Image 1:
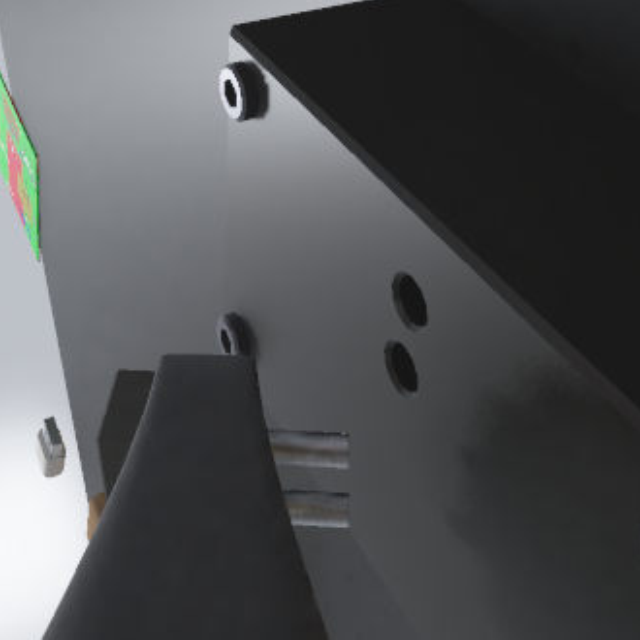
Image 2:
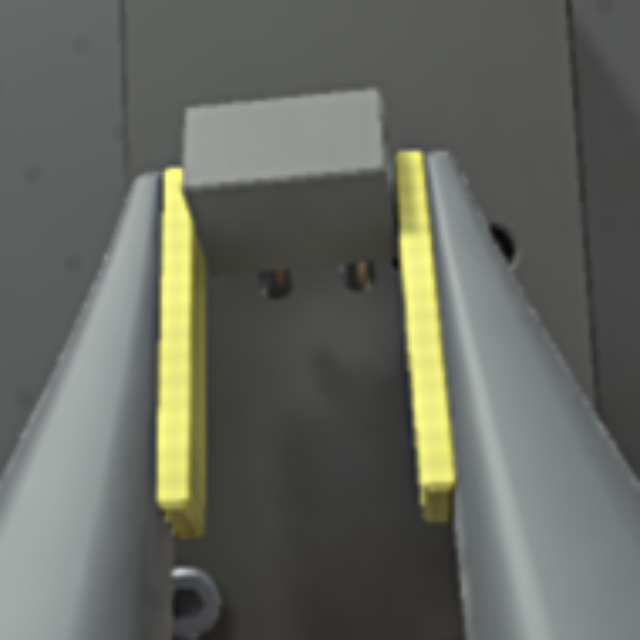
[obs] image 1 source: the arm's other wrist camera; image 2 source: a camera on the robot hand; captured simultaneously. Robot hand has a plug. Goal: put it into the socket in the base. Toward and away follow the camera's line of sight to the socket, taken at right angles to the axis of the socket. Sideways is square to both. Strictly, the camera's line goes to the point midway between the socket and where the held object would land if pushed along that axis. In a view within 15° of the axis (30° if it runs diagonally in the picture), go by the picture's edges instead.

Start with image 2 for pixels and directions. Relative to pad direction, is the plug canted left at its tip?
No
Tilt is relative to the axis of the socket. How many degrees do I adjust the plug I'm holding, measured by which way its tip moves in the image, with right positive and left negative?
-6°
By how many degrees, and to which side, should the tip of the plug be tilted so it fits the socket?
6° to the left
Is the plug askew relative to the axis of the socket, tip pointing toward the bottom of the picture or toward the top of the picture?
Down
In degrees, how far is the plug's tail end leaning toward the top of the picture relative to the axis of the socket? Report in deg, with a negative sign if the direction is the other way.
+31
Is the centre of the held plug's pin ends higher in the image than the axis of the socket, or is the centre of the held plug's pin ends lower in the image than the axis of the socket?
Lower
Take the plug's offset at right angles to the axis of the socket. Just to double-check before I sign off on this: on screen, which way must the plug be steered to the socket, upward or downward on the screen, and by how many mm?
Upward, 3 mm
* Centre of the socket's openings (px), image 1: (404, 336)
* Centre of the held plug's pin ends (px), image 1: (348, 481)
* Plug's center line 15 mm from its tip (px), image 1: (191, 472)
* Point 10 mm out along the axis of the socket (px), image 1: (308, 367)
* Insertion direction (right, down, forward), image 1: [0.91, -0.20, 0.36]
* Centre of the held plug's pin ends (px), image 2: (318, 282)
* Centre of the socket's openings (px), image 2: (453, 252)
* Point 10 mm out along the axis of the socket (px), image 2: (459, 247)
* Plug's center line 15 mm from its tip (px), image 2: (295, 189)
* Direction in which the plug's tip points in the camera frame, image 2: [0.12, 0.63, 0.77]
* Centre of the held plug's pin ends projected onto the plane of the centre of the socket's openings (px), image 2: (320, 283)
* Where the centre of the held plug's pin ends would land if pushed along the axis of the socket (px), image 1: (405, 460)
